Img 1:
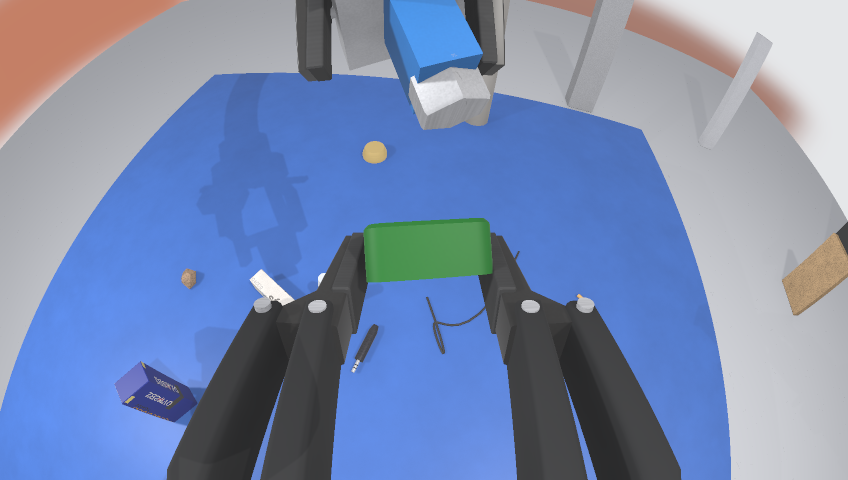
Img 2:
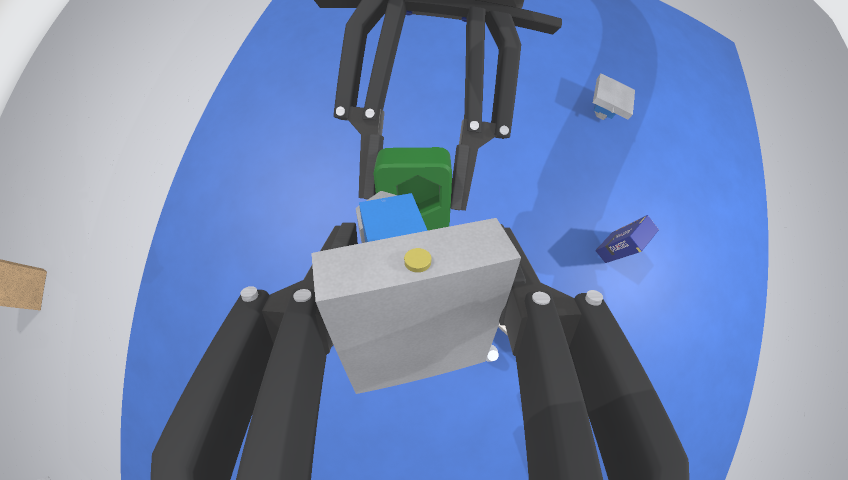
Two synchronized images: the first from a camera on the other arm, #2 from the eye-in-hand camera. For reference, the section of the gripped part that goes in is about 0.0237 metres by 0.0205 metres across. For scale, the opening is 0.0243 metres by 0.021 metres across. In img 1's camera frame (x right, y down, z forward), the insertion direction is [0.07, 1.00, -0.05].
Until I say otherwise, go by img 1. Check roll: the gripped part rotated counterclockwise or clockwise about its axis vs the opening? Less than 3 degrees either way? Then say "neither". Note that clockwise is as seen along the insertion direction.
neither
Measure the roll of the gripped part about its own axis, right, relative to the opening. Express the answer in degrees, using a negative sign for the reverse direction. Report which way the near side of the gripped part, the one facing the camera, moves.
-1.3
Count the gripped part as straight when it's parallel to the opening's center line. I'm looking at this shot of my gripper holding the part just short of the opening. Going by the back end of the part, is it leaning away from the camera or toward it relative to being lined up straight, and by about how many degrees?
Toward the camera, 2.3°
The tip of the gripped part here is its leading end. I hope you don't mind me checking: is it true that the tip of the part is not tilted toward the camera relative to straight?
Yes
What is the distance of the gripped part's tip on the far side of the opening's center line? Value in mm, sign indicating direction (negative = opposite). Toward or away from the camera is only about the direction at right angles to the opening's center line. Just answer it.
-14.7
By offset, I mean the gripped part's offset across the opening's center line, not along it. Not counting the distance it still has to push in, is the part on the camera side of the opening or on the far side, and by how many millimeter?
On the camera side, 14.7 mm.
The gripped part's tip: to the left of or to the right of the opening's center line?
right
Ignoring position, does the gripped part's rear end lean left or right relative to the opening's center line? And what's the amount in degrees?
left, 16.0 degrees
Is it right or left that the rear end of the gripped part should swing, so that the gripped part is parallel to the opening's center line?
right
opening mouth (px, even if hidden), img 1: (415, 226)
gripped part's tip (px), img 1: (456, 114)
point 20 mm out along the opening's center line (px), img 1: (411, 166)
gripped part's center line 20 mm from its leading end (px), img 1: (432, 60)
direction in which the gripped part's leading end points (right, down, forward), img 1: [0.34, 0.94, -0.02]
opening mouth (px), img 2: (418, 197)
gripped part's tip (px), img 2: (383, 213)
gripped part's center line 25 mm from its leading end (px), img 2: (397, 260)
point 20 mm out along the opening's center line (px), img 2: (417, 225)
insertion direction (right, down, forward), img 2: [0.00, -0.71, 0.70]
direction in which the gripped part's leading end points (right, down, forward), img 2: [-0.27, -0.68, 0.68]
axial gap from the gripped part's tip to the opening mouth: 31.5 mm
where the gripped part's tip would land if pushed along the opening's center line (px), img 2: (389, 168)
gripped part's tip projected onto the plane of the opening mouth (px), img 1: (465, 218)
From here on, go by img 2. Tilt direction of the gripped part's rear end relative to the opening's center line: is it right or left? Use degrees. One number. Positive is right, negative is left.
16.1
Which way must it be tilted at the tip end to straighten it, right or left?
right
